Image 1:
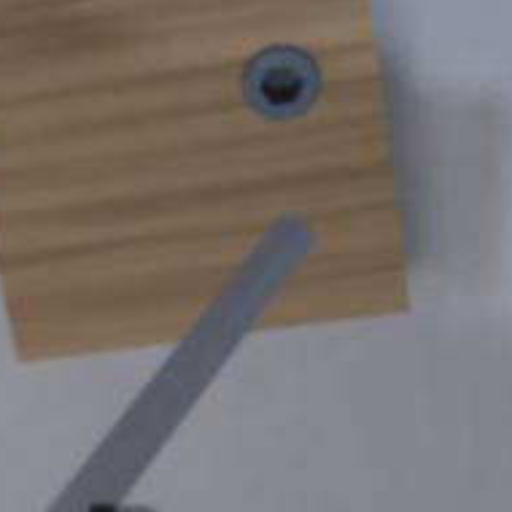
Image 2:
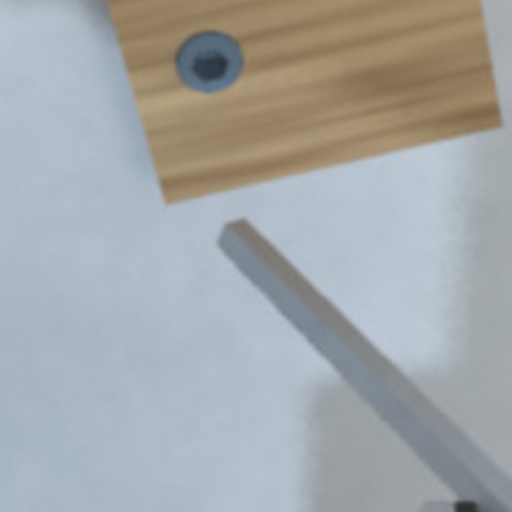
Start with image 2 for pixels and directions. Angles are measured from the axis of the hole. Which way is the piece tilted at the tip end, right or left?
Left

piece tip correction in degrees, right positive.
22

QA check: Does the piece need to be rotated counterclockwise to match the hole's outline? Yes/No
Yes

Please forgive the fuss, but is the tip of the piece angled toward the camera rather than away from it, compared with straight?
No

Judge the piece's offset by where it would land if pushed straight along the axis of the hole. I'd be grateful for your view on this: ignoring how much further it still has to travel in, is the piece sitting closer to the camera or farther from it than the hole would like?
closer

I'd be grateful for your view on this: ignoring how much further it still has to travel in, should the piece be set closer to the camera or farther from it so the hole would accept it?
farther

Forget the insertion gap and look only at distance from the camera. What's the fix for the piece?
Move it away from the camera.
